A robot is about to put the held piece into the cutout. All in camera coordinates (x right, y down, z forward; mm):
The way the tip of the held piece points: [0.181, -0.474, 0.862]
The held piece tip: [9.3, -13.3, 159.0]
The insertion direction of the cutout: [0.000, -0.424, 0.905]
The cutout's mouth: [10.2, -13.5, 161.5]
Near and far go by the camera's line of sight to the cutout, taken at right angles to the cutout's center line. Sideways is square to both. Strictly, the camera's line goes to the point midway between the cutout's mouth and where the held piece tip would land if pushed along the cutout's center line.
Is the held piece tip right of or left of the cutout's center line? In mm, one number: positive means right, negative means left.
-0.7
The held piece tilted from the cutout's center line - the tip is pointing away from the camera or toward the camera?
Toward
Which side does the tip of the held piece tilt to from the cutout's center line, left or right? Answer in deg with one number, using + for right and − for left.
11
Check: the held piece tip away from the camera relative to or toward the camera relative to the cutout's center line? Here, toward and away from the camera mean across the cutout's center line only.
Toward
